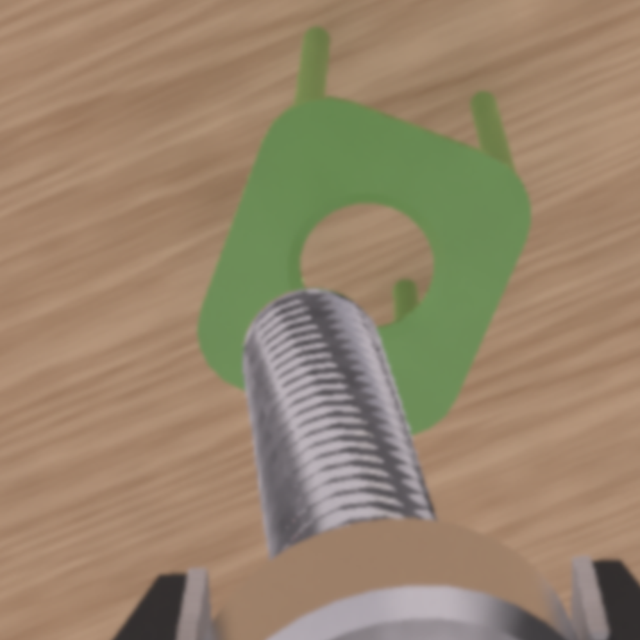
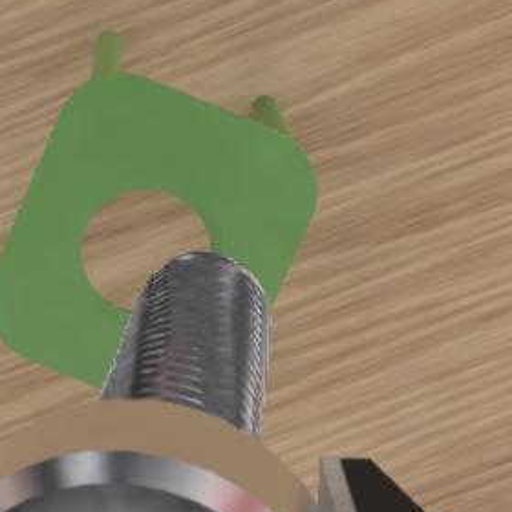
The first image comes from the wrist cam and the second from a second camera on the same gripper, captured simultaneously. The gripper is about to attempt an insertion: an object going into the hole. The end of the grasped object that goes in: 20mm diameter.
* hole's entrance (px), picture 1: (367, 269)
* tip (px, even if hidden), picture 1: (310, 349)
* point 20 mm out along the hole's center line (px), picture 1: (367, 316)
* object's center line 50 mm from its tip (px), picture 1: (349, 521)
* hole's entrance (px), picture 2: (146, 254)
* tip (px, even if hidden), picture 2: (204, 315)
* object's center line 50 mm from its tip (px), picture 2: (171, 451)
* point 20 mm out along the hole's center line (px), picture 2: (147, 292)
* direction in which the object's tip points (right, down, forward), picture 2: [0.12, -0.19, 0.97]
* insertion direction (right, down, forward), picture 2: [0.00, -0.20, 0.98]
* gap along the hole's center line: 0.032 m
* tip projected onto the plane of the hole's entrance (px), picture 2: (195, 253)
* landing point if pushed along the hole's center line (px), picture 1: (316, 271)

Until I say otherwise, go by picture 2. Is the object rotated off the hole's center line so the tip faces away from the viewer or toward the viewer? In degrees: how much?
away, 1.2°

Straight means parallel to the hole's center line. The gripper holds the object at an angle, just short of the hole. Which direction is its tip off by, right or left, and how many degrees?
Right, 6.7 degrees

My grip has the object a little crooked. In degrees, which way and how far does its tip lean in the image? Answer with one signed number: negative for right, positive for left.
-6.7°
